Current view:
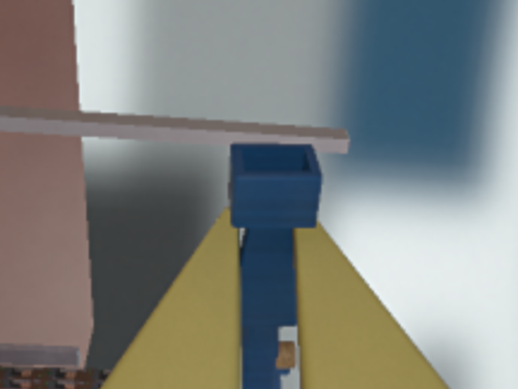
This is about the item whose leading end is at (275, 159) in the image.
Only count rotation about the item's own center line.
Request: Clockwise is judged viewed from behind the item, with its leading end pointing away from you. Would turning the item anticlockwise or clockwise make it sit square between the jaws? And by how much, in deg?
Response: Anticlockwise, 4 degrees
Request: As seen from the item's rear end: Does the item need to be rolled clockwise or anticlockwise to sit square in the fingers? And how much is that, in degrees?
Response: Anticlockwise, 4 degrees
